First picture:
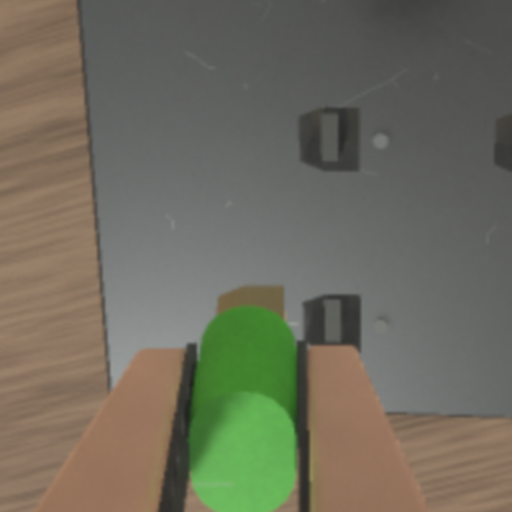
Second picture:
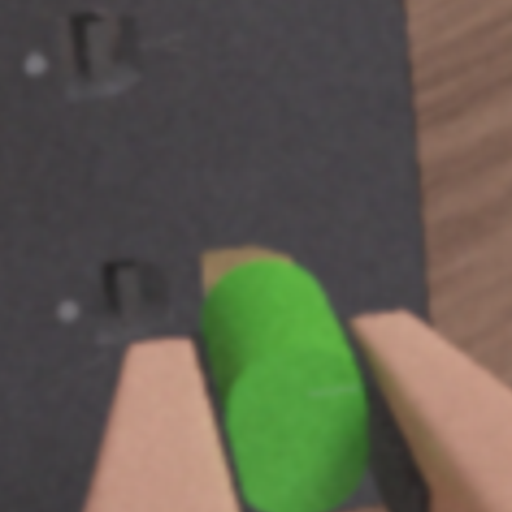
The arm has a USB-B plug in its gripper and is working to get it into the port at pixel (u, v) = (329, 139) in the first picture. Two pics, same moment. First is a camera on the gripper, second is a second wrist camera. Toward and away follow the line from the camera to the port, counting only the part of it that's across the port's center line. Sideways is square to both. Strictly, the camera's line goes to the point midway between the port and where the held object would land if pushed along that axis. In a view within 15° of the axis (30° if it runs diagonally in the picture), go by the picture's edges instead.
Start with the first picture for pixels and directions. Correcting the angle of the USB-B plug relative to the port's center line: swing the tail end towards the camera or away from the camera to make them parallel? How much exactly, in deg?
away, 3°
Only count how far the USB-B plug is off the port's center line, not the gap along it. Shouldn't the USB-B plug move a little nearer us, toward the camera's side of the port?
Yes
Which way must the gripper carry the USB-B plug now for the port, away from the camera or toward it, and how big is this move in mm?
Toward the camera, 11.7 mm.
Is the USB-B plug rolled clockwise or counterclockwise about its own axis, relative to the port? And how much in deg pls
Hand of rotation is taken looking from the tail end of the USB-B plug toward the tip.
0°
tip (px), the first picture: x=252, y=317
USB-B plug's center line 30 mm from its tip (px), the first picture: x=243, y=446
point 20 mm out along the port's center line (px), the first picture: x=309, y=185
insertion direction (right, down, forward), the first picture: [0.11, -0.37, 0.92]
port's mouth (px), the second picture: x=131, y=299
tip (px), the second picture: x=248, y=291
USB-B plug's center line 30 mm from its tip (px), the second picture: x=294, y=424
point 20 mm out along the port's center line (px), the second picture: x=170, y=360
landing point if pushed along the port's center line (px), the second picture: x=164, y=194
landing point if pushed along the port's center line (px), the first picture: x=295, y=215
